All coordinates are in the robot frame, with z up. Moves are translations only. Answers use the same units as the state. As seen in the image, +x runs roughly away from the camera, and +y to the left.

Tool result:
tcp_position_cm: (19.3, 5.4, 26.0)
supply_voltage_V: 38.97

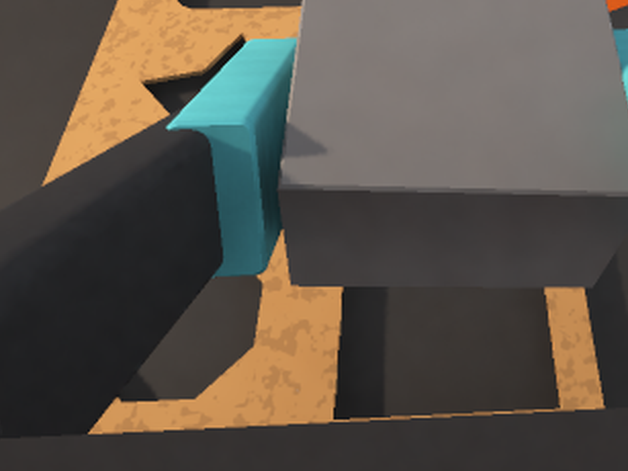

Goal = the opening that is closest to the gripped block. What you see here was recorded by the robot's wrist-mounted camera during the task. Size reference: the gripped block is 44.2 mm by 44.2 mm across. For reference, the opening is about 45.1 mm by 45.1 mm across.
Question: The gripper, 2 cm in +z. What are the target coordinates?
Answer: (19.3, 5.4, 28.0)
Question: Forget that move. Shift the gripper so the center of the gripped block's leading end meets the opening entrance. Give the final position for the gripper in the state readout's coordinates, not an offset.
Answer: (19.3, 5.4, 20.5)
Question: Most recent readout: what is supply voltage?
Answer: 38.97 V
